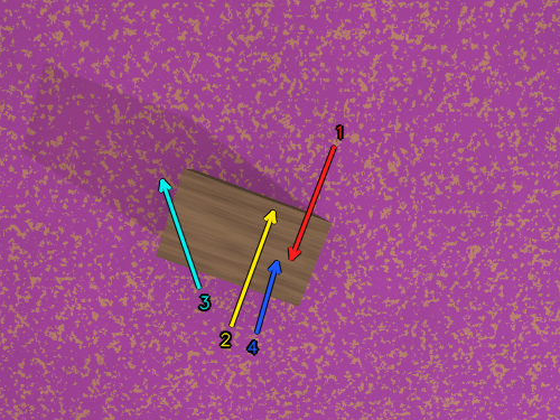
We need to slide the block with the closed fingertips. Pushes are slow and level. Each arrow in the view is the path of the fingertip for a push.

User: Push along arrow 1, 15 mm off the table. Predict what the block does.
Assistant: It slides, and turns clockwise by about 40° (seen from above).
